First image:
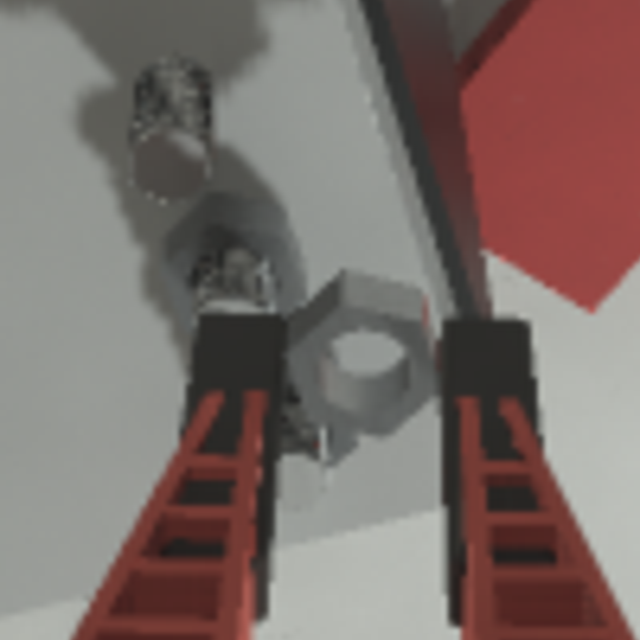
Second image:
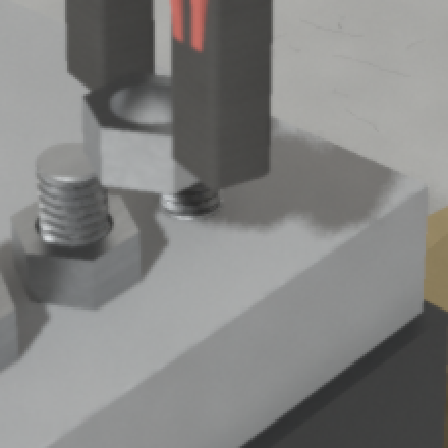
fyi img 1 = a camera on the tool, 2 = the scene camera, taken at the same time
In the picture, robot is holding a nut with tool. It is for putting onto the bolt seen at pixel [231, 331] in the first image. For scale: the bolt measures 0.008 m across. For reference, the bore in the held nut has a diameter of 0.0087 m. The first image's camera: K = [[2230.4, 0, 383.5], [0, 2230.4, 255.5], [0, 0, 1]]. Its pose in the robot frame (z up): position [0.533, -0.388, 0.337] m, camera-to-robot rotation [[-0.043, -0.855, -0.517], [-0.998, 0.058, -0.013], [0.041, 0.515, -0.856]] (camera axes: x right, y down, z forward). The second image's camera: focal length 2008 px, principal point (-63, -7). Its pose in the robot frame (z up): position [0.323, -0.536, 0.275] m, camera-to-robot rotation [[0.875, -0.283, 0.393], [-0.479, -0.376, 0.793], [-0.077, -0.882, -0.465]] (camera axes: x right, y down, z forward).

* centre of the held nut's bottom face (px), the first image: (365, 334)
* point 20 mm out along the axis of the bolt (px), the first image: (228, 454)
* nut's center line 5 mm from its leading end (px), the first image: (364, 362)
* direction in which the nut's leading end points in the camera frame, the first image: [0.00, -0.47, 0.88]
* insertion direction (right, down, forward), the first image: [-0.04, -0.52, 0.86]
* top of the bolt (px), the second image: (70, 159)
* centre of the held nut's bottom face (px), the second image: (152, 162)
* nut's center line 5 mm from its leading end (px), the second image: (152, 119)
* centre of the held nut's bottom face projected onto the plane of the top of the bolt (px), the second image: (154, 206)
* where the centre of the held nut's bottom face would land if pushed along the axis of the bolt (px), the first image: (363, 303)

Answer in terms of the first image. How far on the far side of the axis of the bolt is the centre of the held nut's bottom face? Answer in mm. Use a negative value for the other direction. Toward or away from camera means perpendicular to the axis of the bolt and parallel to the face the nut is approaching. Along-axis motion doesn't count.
-3.0

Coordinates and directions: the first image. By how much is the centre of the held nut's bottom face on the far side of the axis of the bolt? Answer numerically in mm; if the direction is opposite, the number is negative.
-3.0

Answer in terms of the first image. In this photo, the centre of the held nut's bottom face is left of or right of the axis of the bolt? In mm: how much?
right, 12.6 mm

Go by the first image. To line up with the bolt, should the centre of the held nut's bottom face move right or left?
left

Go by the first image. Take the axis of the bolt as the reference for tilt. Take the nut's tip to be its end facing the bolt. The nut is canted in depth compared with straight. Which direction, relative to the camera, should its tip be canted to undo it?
Toward the camera

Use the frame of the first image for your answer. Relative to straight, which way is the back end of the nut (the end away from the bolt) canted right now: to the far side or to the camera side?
Camera side
